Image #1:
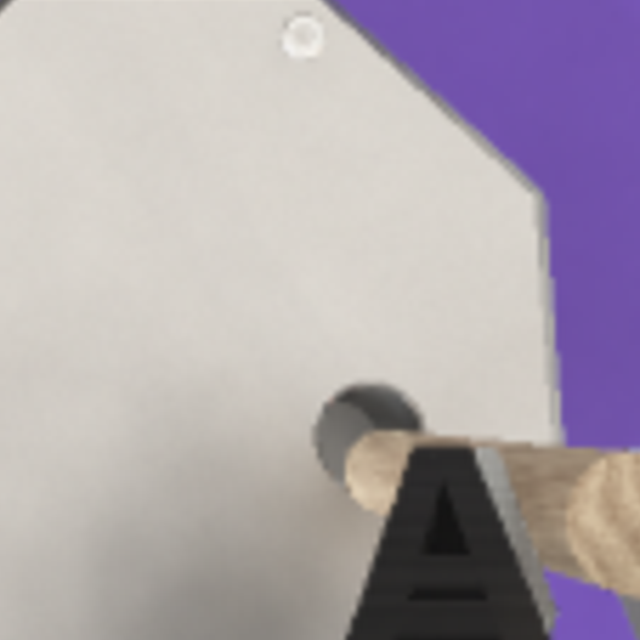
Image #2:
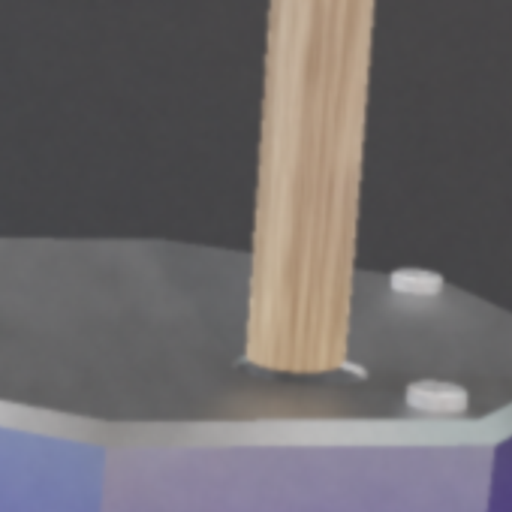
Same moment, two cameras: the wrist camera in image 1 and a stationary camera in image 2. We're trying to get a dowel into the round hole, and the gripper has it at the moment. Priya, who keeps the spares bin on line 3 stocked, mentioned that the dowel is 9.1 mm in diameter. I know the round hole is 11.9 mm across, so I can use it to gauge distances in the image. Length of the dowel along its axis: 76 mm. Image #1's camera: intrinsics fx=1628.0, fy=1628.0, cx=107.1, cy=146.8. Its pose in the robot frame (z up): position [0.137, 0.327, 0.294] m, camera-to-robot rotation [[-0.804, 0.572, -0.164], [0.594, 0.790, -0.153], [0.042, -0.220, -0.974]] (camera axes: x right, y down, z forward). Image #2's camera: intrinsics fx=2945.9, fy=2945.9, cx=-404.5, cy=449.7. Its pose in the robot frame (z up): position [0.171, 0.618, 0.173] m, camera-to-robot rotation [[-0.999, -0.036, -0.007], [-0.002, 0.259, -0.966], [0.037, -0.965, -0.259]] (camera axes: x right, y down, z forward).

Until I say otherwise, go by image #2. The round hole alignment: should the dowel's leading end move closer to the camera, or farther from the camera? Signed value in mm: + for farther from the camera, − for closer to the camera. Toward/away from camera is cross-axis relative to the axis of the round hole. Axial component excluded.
+4
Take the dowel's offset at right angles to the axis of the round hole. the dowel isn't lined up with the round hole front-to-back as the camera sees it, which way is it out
forward, toward the camera
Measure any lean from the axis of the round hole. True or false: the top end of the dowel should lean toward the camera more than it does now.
False
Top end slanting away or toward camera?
toward
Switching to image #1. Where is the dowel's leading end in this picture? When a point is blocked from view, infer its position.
[385, 471]
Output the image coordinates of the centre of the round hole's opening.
[371, 438]
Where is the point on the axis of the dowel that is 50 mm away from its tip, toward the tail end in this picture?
[517, 499]
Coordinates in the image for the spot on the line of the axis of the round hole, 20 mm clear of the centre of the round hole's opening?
[411, 429]
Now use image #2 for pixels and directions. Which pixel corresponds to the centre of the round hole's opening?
[299, 368]
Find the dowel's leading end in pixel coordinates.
[295, 358]
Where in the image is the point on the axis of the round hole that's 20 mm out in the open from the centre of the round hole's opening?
[320, 162]
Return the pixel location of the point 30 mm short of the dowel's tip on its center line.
[318, 43]
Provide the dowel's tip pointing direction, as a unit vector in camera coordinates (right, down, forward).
[0.00, 0.95, 0.31]
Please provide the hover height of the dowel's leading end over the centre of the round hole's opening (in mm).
2 mm
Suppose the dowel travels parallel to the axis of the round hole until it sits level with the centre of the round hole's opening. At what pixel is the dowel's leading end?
[293, 376]
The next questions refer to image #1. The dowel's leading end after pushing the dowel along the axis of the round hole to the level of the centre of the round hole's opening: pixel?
[382, 472]
